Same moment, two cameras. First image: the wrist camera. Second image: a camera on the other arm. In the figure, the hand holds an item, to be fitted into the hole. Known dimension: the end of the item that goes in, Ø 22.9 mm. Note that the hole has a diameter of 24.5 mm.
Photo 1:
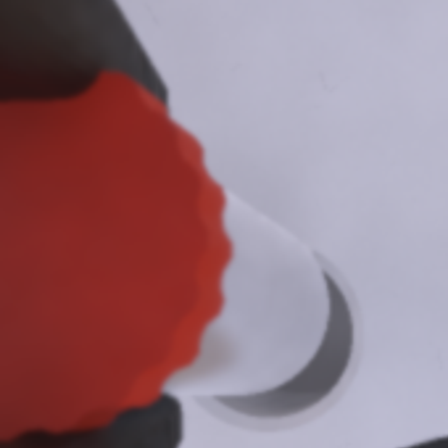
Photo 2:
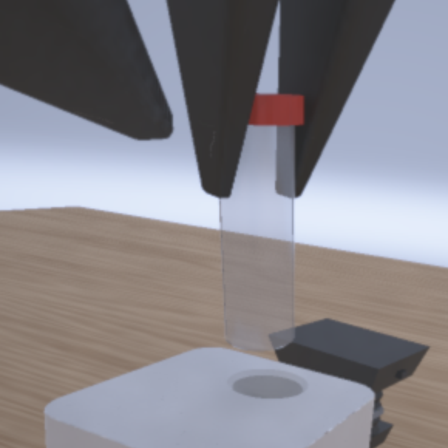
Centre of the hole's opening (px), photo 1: (266, 334)
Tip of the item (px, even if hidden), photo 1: (242, 307)
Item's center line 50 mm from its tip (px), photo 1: (123, 272)
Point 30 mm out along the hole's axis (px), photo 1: (220, 351)
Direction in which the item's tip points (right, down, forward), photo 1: [0.00, 0.06, 1.00]
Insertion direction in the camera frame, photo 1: [-0.02, -0.05, 1.00]
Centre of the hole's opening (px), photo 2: (268, 382)
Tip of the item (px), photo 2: (260, 339)
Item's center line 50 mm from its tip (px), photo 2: (256, 187)
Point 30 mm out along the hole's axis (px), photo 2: (273, 299)
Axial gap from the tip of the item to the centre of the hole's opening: 16.8 mm
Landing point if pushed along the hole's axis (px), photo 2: (257, 385)
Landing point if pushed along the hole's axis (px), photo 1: (266, 301)
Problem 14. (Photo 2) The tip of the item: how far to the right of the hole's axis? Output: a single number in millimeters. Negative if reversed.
-3.6
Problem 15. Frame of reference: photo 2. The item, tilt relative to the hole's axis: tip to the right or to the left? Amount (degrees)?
Right, 4°
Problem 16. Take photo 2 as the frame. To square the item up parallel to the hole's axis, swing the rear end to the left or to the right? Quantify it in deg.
Right, 4°
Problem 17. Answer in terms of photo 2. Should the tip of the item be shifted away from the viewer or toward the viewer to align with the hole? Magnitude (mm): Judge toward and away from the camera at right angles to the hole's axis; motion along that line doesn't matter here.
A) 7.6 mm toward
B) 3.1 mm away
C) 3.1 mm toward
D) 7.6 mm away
B
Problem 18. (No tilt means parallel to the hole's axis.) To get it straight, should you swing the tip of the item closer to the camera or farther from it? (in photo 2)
closer
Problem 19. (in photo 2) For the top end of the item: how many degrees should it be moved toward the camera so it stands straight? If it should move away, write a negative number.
-5°
